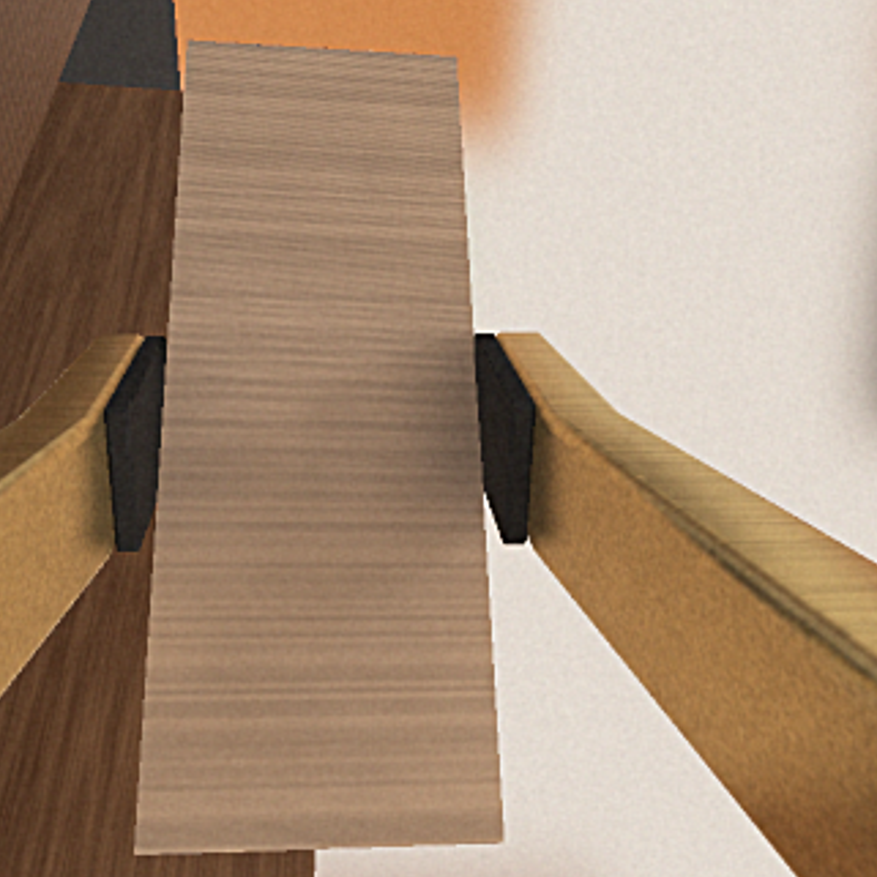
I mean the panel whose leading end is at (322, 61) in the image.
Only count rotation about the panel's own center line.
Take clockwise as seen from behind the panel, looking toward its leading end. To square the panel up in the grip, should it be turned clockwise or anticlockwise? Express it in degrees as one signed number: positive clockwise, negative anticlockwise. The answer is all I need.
-4

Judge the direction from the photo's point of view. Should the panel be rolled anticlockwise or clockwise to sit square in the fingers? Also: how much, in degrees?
Anticlockwise, 4°

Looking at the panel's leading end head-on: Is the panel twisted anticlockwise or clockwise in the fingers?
Anticlockwise

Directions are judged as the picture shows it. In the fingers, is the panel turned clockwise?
Yes
